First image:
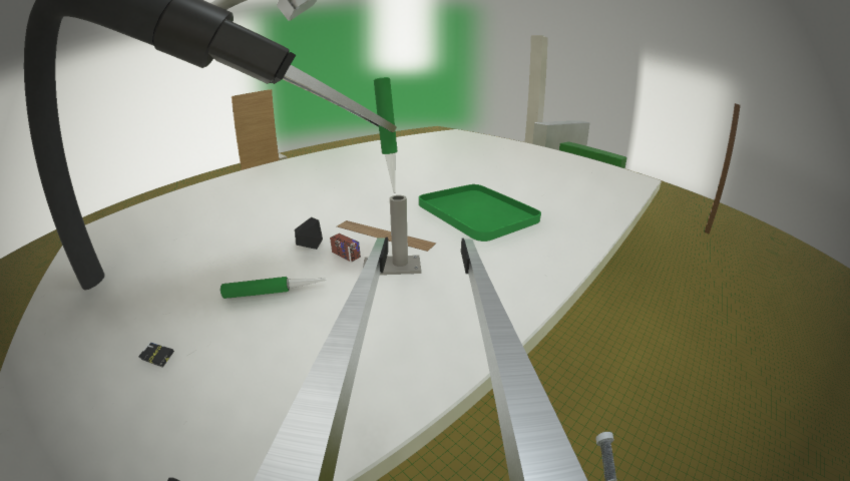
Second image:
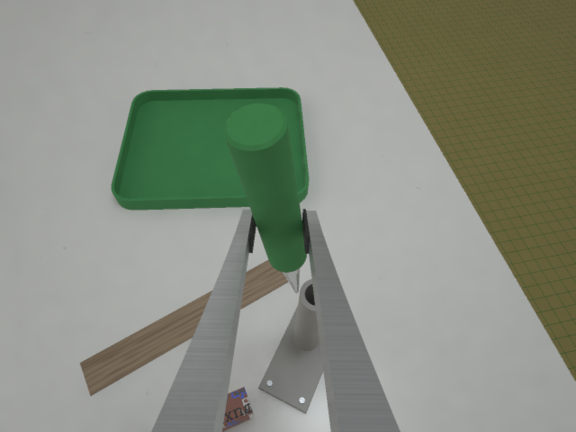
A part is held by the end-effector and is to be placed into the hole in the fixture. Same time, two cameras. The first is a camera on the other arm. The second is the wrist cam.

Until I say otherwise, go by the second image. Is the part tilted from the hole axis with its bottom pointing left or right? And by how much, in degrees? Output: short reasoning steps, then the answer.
Bottom at (296, 291)
50 mm back along its center line: (286, 248)
If it were straight, that would be at (301, 245)
The difference has a component of 14.8 px left
At about 2.38 px/mm, that's 14.8 / 2.38 = 6.2 mm
Its rear end leans asin(6.2 / 50) = 7° that way, so its bottom points right
So: right, 7 deg
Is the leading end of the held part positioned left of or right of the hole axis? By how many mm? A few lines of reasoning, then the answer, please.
Bottom at (296, 291), hole at (316, 294)
Gap along the axis ≈ 1.8 mm
Pushed straight in, it lands at (296, 292)
Its miss has a component of 20.3 px left
Scale that way ≈ 1.9 px/mm
Offset = 20.3 / 1.9 = 10.7 mm
So: left, 10.7 mm
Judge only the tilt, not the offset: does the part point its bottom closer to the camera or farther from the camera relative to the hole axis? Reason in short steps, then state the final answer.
Bottom at (296, 291)
50 mm back along its center line: (286, 248)
If it were straight, that would be at (301, 245)
The difference has a component of 5.9 px closer to the camera
At about 2.1 px/mm, that's 5.9 / 2.1 = 2.8 mm
Its rear end leans asin(2.8 / 50) = 3° that way, so its bottom points farther from the camera
So: farther
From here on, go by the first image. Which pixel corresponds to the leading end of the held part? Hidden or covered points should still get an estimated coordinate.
(394, 193)
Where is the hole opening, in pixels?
(398, 197)
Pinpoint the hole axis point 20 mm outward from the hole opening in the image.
(397, 179)
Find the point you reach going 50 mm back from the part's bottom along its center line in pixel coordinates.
(389, 147)
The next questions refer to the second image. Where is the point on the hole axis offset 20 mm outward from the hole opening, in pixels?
(320, 278)
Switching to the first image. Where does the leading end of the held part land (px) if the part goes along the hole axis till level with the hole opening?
(394, 194)
